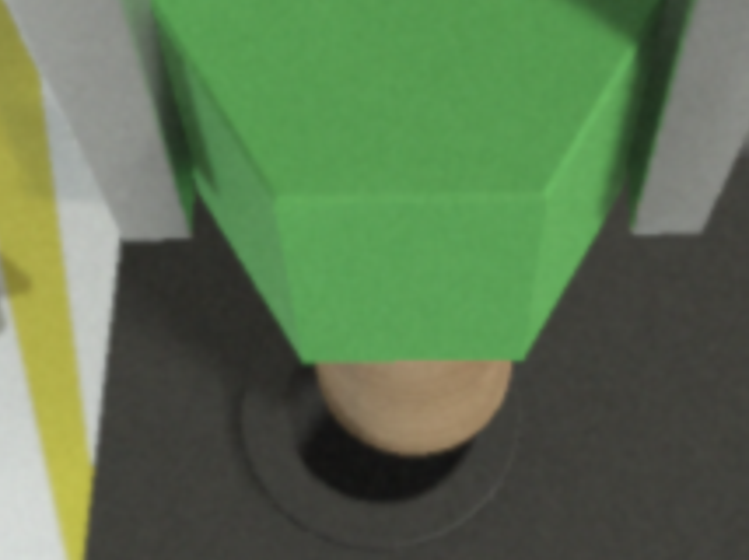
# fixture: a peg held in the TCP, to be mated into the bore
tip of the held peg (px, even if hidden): (413, 367)
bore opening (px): (380, 411)
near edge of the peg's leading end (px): (416, 442)
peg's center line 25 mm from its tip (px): (412, 281)
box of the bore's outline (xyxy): [287, 325, 473, 500]
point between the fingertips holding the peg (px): (410, 136)
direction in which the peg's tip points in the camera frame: [0.00, 0.25, 0.97]
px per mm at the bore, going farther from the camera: 7.5
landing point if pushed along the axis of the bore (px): (414, 399)
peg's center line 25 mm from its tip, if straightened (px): (412, 278)
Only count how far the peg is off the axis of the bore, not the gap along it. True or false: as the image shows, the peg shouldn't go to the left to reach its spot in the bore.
False
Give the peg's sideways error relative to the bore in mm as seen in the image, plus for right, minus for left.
+4.3 mm
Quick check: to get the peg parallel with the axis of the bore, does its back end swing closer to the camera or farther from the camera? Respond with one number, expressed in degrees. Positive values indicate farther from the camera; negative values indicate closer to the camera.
0.6
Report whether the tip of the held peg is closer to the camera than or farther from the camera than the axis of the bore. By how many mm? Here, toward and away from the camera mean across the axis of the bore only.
1.5 mm farther
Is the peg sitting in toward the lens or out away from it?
out
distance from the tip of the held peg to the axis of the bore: 4.5 mm
